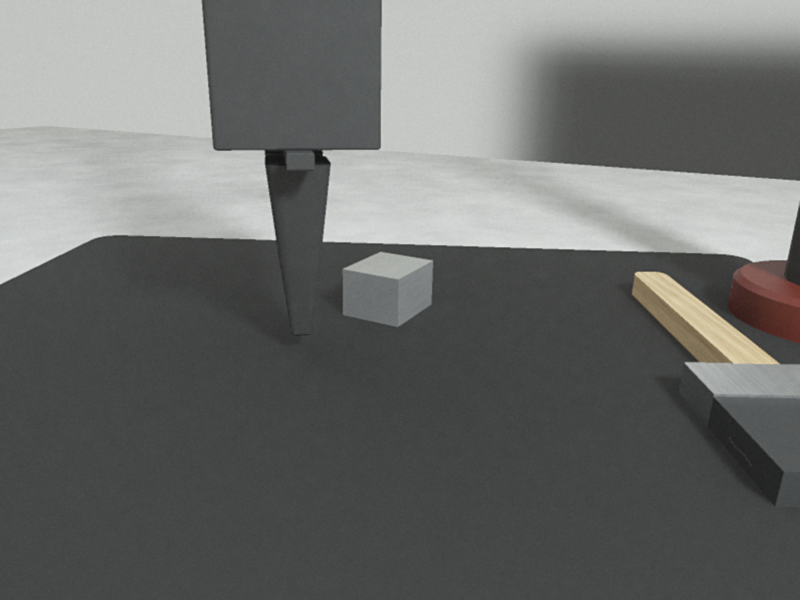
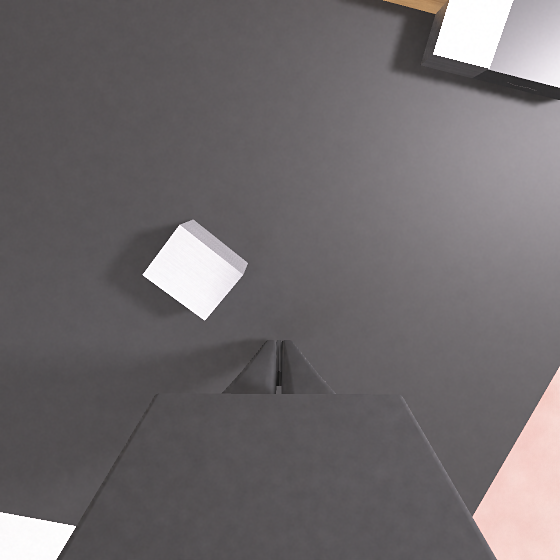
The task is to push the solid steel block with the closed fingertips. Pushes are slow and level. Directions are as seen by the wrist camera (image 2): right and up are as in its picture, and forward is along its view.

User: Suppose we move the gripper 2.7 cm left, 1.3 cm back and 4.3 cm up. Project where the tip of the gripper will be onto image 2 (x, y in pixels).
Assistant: (229, 270)

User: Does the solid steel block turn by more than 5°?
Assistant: Yes.

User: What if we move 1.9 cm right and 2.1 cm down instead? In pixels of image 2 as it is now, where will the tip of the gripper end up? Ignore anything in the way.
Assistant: (311, 382)

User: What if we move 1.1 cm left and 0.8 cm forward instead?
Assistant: (260, 343)

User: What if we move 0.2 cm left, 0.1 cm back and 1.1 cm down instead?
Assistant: (276, 366)
